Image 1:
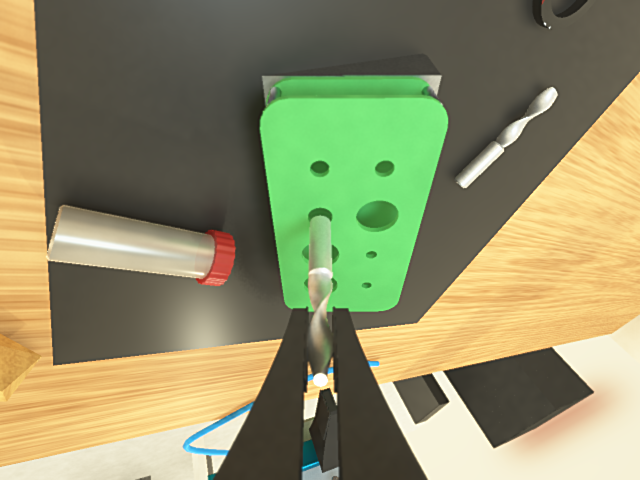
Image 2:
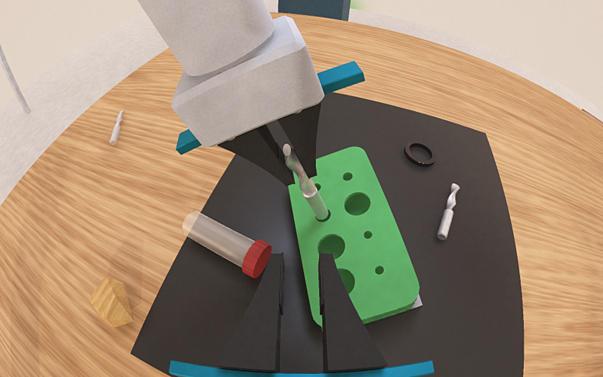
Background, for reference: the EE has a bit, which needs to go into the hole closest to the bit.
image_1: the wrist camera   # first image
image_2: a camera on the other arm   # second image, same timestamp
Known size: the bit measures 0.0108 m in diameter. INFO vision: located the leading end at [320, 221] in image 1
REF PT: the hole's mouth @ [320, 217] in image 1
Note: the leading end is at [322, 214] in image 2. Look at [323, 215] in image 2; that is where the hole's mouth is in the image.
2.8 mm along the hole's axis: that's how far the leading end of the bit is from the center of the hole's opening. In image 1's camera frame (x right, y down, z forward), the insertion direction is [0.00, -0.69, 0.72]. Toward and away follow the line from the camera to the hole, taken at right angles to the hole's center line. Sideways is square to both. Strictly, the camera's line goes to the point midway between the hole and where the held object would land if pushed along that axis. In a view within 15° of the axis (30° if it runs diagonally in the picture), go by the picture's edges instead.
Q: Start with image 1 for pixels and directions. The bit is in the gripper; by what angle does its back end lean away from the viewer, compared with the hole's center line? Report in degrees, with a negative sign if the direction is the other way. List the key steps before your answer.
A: Leading end at [320, 221]
50 mm back along its center line: [320, 303]
If it were straight, that would be at [320, 303]
The difference has a component of 0.0 px away from the viewer
At about 1.34 px/mm, that's 0.0 / 1.34 = 0.0 mm
Its back end leans asin(0.0 / 50) = 0° that way
=> 0
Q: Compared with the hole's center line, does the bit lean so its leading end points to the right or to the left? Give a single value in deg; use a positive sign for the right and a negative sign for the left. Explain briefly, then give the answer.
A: Leading end at [320, 221]
50 mm back along its center line: [320, 303]
If it were straight, that would be at [320, 303]
The difference has a component of 0.3 px to the right
At about 2.4 px/mm, that's 0.3 / 2.4 = 0.1 mm
Its back end leans asin(0.1 / 50) = 0° that way
=> 0
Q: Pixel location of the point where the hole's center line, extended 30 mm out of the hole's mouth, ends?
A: [320, 260]
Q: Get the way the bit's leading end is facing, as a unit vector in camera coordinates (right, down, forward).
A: [0.00, -0.69, 0.72]
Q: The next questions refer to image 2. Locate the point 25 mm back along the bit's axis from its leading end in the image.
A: [313, 198]
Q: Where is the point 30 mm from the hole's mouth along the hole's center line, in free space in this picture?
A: [312, 196]
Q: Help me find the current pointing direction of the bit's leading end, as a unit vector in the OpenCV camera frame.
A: [0.32, 0.55, 0.77]
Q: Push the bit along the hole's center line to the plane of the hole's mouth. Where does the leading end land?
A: [323, 216]
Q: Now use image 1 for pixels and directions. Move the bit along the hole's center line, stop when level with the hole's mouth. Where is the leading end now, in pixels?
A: [320, 218]
